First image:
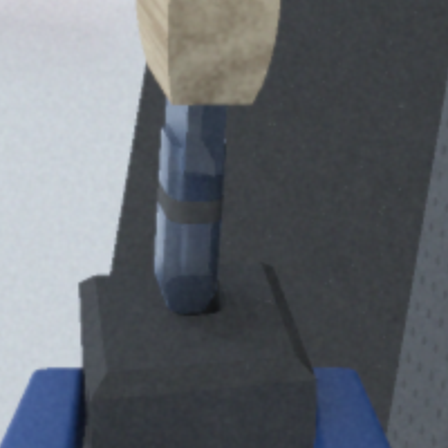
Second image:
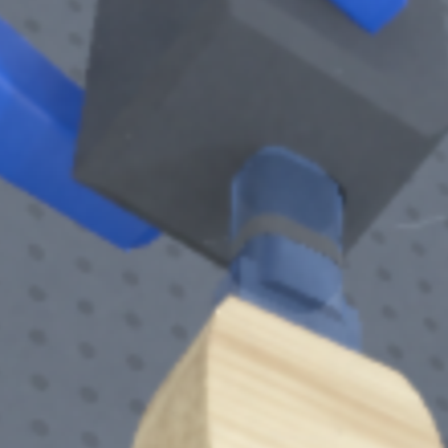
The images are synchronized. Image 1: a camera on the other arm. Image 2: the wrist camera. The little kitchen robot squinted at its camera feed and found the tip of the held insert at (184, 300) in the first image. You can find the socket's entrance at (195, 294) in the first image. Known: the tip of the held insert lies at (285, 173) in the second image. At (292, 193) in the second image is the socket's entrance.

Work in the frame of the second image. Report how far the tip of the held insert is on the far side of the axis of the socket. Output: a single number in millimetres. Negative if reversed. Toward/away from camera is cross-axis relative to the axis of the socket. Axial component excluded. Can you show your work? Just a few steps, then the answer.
The second image: leading end at (285, 173), socket at (292, 193)
The first image: leading end at (184, 300), socket at (195, 294)
Let g be the gap along the axis, d the offset away from the second image's camera, and s the offset to the right in the second image
s ≈ -0.7 mm
In the second image it looks -2.0 mm out along the axis: 0.51 g + 0.86 d = -2.0
In the first image it looks -0.7 mm out along the axis: 0.86 g + 0.34 d + 0.37 s = -0.7
Solving: g = 0.5 mm, d = -2.6 mm
Answer: -2.6

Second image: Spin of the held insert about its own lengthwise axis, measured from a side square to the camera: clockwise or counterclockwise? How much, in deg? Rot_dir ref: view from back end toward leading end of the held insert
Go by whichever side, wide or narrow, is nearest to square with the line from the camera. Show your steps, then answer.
Across its leading end, its midline runs from (254, 158) to (315, 187)
Square to the camera, that would run from (249, 173) to (321, 172)
So it's rolled about 31° clockwise
Answer: clockwise, 31°

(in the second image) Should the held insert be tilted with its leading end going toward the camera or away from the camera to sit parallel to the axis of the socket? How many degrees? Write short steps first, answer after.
If it were straight, the held insert would be seen about 30° from end-on
It's seen about 36° from end-on
Its back end leans 36 - 30 = 6° away from the camera, so its leading end points toward the camera
Answer: away, 6°

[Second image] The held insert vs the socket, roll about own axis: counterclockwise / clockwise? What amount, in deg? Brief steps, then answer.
Across its leading end, its midline runs from (254, 158) to (315, 187)
Matched to the socket, that would run from (255, 156) to (314, 189)
So it's rolled about 4° counterclockwise
Answer: counterclockwise, 4°
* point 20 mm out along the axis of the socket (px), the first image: (192, 155)
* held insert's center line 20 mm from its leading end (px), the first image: (192, 156)
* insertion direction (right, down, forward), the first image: [0.02, 0.96, 0.30]
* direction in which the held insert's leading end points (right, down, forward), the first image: [-0.06, 0.97, 0.23]
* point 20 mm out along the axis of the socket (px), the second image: (293, 305)
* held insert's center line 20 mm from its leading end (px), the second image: (286, 301)
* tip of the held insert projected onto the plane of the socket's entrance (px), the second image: (285, 170)
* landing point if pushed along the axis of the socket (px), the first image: (184, 303)

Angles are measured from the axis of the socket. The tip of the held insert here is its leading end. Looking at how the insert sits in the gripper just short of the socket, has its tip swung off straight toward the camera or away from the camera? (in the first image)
Its tip has swung 4° toward the camera.
